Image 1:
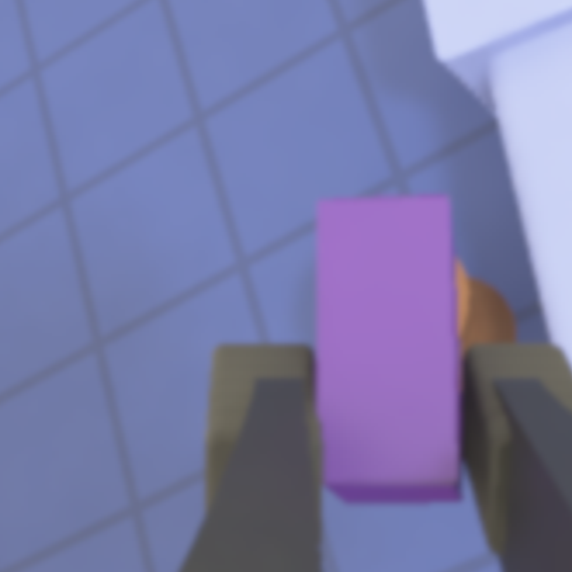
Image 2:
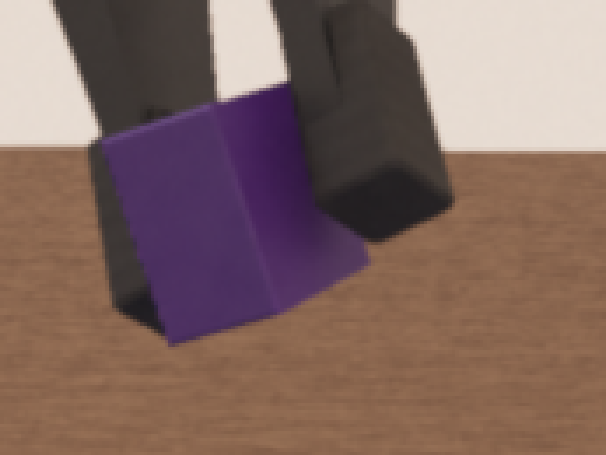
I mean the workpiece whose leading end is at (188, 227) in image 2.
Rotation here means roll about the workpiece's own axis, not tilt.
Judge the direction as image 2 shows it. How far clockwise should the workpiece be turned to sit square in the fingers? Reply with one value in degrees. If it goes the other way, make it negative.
-9
